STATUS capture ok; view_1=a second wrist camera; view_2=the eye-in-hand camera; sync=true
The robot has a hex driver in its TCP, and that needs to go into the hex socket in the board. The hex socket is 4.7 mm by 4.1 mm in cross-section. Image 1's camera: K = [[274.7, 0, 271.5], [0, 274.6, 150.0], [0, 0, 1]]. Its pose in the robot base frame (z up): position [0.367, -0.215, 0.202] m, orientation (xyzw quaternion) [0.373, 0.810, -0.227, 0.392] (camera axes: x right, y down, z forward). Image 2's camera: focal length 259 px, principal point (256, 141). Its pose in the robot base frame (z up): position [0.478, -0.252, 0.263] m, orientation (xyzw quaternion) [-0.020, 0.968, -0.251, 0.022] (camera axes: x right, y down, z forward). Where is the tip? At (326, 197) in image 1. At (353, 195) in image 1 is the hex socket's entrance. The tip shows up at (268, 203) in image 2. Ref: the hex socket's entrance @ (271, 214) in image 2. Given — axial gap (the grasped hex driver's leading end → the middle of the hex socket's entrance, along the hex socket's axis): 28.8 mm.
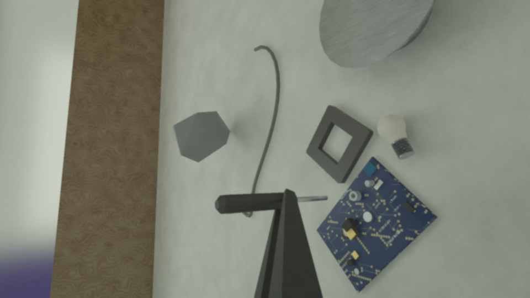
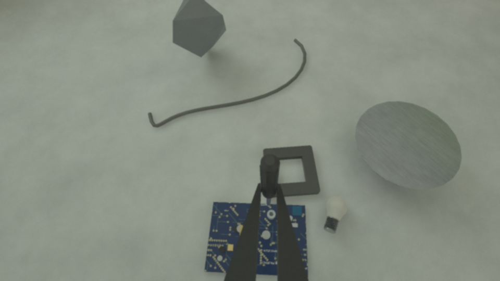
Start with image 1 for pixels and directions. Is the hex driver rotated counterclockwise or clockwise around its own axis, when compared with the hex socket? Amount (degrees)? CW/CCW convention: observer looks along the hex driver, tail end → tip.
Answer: Unclear from this view: probably between 19 degrees clockwise and 38 degrees counterclockwise. A closer look or another angle would help.
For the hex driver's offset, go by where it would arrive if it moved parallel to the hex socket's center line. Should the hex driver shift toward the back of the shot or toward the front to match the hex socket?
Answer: Toward the front
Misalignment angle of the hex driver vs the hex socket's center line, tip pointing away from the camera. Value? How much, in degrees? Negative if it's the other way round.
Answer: +1
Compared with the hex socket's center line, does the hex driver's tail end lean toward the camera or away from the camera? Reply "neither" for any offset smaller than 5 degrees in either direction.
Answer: neither
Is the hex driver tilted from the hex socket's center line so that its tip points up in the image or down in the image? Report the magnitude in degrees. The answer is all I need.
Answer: 1 degree up
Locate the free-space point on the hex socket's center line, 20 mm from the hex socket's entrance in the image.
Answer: (337, 196)
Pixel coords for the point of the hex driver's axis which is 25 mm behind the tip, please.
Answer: (303, 199)
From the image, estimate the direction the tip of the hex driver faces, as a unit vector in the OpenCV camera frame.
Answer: [0.79, 0.06, 0.61]
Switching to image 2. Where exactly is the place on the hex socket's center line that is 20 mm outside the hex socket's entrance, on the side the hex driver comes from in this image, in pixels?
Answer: (271, 208)
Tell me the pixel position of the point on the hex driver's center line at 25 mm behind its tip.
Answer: (268, 195)
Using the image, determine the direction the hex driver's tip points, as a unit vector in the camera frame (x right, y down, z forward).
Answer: [0.03, 0.47, 0.88]
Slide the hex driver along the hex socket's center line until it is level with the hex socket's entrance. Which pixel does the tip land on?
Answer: (268, 212)
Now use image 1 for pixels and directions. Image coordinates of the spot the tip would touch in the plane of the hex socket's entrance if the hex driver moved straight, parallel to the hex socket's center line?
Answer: (349, 196)
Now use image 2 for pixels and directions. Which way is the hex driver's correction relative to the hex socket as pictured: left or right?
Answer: Right
